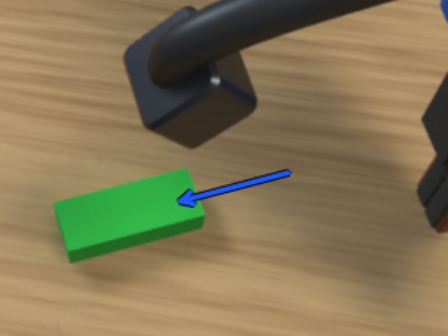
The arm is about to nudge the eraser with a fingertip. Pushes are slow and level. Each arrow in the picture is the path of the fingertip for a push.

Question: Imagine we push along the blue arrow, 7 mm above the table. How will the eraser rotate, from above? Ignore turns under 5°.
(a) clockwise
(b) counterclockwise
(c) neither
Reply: c
